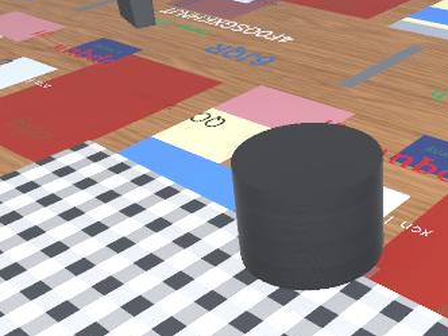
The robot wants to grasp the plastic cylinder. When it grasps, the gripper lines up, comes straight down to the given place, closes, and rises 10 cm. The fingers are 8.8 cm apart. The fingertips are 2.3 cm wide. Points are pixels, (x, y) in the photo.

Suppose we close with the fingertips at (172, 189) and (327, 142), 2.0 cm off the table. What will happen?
The fingers miss it, and close on air.
